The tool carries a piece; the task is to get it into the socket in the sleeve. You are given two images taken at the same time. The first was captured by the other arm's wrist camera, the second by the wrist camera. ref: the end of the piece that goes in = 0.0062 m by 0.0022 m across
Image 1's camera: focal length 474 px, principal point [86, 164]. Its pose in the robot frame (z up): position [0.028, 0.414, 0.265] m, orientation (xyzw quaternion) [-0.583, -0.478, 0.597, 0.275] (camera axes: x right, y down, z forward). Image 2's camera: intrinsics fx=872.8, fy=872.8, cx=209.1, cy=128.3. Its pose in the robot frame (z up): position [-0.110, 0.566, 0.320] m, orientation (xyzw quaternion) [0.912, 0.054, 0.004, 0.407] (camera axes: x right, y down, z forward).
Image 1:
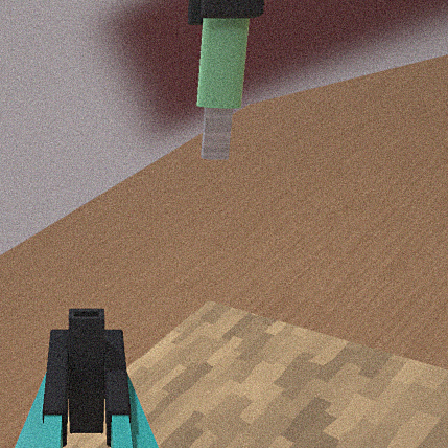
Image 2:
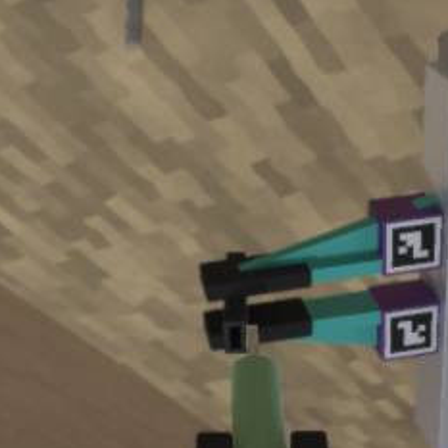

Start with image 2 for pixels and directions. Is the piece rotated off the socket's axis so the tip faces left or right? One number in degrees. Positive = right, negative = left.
-2
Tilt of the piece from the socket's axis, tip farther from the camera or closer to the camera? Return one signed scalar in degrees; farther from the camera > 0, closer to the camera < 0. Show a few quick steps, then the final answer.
If it were straight, the piece would be seen about 36° from end-on
It's seen about 34° from end-on
Its tail end leans 36 - 34 = 2° closer to the camera, so its tip points farther from the camera
=> 2
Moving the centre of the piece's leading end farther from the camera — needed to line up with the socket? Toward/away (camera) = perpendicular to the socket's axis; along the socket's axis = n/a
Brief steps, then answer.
Image 2: tip at [251, 337], socket at [235, 337]
Image 1: tip at [214, 158], socket at [86, 313]
Let g be the gap along the axis, d the offset away from image 2's camera, and s the offset to the right in image 2
s ≈ 3.7 mm
In image 2 it looks -0.1 mm out along the axis: 0.58 g + 0.81 d - 0.01 s = -0.1
In image 1 it looks 36.2 mm out along the axis: 0.88 g + 0.02 d - 0.47 s = 36.2
Solving: g = 43.8 mm, d = -31.5 mm
=> Yes
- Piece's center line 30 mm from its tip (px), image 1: [224, 31]
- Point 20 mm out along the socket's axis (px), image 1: [86, 243]
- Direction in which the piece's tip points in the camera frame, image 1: [-0.02, 0.98, 0.21]
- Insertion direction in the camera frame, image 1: [0.00, 0.98, 0.18]
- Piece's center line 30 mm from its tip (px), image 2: [258, 444]
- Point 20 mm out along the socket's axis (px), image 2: [234, 389]
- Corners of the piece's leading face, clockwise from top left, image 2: [245, 324], [257, 324], [258, 351], [246, 351]
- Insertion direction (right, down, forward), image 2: [0.04, -0.38, 0.92]
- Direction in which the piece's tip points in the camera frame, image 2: [0.01, -0.36, 0.93]
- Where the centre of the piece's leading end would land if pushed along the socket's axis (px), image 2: [250, 229]
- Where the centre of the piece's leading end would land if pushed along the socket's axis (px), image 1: [206, 323]
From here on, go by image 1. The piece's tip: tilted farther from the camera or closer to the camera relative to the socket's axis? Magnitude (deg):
Farther, 2 degrees
